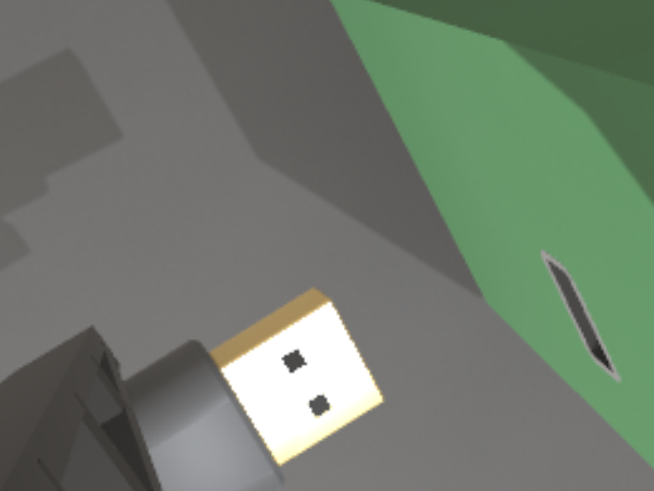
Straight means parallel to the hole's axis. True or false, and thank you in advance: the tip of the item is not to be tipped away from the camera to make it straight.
True

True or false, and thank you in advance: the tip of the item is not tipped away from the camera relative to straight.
False

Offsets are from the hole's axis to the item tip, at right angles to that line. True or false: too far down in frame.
False

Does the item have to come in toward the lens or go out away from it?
out

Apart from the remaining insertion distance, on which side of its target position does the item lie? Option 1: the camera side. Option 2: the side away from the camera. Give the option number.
1

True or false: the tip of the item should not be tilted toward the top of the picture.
True

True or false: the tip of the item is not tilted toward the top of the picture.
False

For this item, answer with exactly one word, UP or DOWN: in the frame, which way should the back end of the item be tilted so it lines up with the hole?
UP
